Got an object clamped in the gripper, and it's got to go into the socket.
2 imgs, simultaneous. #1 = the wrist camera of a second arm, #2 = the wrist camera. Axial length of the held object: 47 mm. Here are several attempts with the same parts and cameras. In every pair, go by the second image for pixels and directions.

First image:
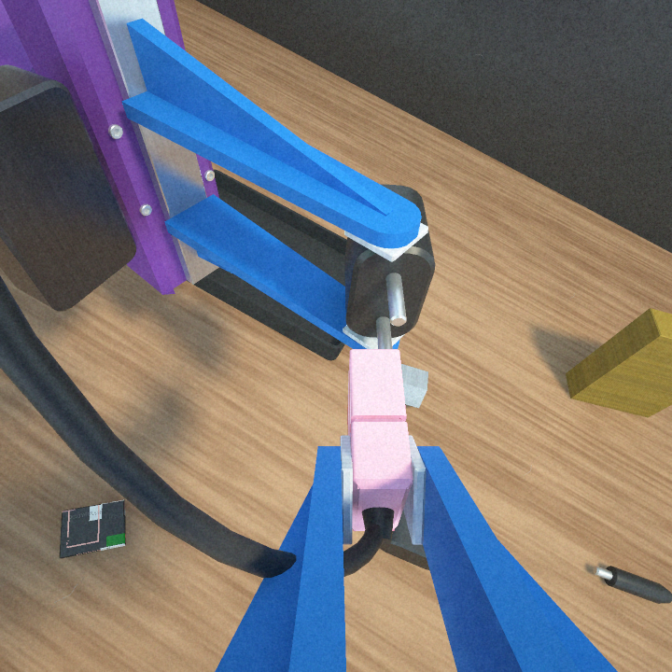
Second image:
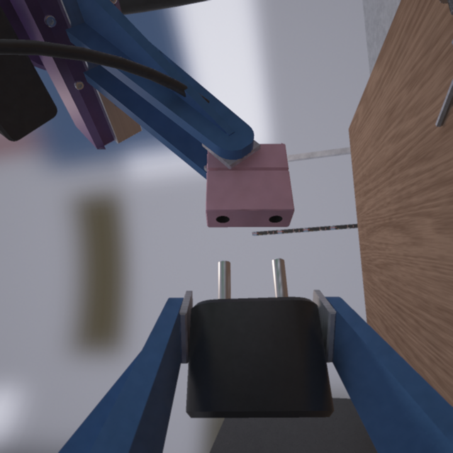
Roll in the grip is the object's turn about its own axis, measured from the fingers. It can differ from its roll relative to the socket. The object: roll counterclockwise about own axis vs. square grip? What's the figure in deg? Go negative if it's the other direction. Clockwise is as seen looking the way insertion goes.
4.7
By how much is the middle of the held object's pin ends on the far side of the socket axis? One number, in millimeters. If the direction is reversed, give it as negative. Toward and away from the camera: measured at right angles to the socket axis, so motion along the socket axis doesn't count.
6.6
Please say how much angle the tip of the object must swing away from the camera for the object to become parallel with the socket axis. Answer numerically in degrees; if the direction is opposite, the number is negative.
0.0
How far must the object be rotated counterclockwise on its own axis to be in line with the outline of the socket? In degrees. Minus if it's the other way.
-4.7
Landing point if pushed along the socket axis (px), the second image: (249, 228)
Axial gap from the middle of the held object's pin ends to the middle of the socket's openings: 13.3 mm

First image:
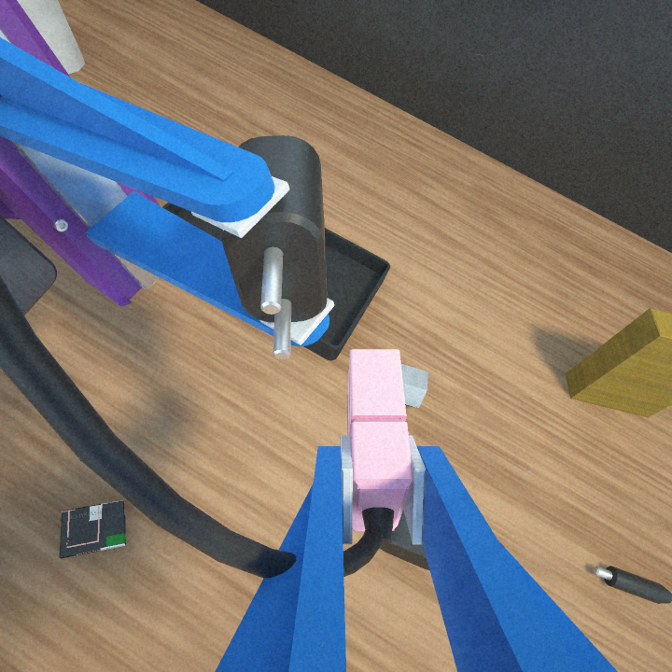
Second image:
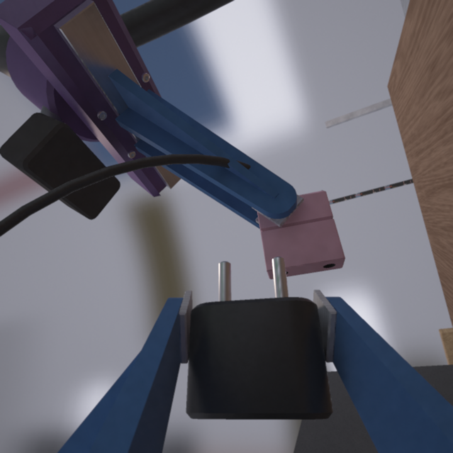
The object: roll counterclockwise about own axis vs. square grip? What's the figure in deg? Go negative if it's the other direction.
11.5
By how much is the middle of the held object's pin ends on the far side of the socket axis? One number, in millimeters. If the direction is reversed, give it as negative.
-22.4
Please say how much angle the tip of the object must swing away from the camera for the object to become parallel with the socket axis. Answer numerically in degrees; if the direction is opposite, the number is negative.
-2.1
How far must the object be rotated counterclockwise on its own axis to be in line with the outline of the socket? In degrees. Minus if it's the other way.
1.5
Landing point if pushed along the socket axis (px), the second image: (250, 258)
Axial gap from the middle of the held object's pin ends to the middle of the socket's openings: 1.0 mm
